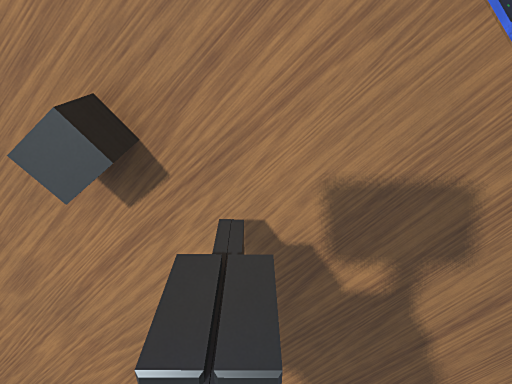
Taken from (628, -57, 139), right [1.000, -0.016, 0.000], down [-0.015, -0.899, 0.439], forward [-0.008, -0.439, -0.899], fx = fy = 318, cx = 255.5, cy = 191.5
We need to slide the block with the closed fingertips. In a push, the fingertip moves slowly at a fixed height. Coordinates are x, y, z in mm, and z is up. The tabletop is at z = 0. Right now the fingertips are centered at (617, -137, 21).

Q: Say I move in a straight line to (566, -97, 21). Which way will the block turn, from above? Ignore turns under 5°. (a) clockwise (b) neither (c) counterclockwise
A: c
